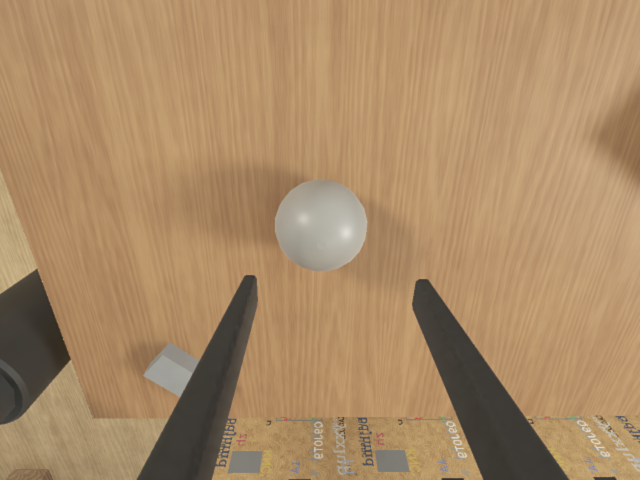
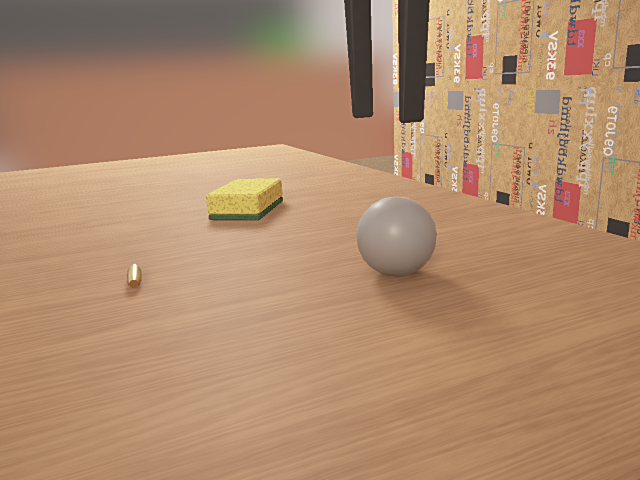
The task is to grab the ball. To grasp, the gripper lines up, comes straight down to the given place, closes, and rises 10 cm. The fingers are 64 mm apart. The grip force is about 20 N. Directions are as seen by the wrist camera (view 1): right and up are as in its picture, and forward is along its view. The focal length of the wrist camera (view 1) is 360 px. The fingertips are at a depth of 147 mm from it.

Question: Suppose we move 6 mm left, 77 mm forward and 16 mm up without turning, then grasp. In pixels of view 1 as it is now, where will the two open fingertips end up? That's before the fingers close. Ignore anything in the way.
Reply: (269, 246) and (372, 248)

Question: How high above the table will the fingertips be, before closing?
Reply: 33 mm

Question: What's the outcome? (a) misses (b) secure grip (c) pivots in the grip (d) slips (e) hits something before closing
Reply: b

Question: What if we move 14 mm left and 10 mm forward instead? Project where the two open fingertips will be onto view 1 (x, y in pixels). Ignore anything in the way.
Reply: (229, 286) and (376, 289)

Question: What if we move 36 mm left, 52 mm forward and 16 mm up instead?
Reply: (207, 246) and (323, 249)

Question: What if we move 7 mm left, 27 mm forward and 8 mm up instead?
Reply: (252, 264) and (384, 267)

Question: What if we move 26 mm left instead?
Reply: (193, 289) and (350, 293)
